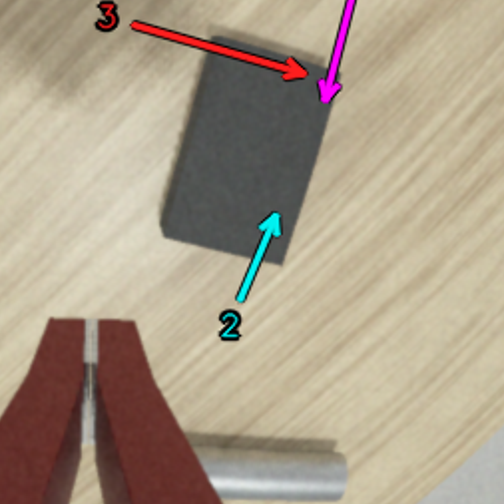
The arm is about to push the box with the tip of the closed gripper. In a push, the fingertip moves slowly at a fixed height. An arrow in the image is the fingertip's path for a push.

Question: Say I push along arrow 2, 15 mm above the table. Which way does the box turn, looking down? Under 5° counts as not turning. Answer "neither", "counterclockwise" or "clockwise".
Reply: counterclockwise
